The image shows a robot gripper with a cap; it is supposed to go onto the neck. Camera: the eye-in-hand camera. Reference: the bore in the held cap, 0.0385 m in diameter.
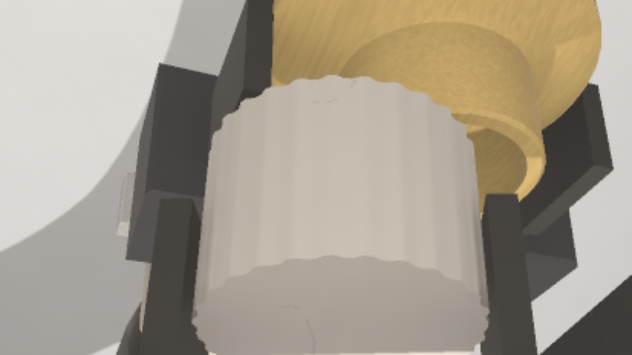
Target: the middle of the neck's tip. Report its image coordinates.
[441, 176]
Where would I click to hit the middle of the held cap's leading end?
[343, 166]
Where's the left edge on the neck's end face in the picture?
[342, 182]
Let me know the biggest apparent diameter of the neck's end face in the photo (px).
201 px
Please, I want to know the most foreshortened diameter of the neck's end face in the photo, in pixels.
112 px
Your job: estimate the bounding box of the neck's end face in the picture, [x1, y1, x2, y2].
[341, 113, 541, 227]
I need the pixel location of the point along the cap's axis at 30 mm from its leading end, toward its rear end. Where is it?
[343, 328]
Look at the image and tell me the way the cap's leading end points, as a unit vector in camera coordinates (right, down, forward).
[-0.03, -0.86, 0.51]
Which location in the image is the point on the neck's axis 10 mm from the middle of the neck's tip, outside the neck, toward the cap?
[446, 224]
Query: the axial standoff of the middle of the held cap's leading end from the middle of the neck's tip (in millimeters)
3.5 mm
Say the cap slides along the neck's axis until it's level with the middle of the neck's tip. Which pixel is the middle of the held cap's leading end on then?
[343, 149]
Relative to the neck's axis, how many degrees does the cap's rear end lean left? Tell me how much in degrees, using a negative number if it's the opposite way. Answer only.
1
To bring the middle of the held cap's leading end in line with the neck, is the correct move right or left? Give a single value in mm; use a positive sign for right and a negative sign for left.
16.9
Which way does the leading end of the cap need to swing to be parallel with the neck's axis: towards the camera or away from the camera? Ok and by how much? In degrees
towards, 2°
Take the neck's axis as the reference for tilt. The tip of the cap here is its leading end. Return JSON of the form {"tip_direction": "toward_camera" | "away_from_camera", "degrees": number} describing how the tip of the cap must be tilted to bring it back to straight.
{"tip_direction": "toward_camera", "degrees": 2}
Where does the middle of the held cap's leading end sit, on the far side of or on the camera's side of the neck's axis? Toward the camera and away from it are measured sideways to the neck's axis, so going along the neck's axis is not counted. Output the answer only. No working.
camera's side
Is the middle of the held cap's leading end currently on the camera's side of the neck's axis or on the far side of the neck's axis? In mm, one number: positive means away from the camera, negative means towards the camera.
-10.0
